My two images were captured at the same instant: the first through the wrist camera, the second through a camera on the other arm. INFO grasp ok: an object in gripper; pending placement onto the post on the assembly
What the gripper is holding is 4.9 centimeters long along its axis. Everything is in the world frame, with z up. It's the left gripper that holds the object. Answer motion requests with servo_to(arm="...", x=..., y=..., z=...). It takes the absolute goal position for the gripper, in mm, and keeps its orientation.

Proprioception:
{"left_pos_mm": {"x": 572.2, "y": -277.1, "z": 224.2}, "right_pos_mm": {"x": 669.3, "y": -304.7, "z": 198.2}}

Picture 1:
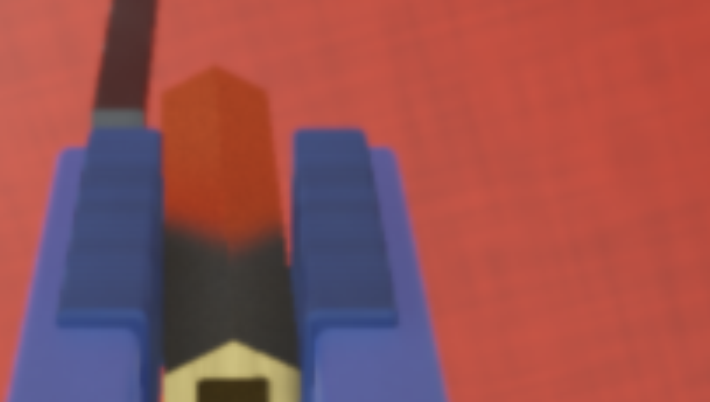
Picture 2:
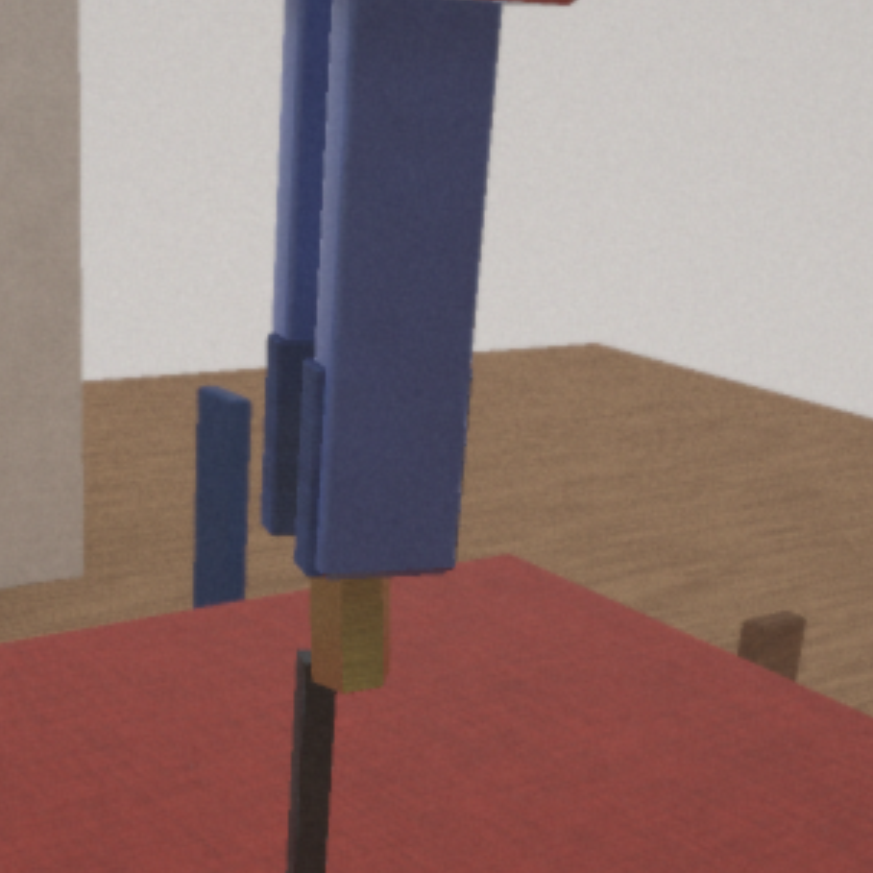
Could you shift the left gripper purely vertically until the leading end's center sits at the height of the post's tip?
servo_to(arm="left", x=572.2, y=-277.1, z=223.4)
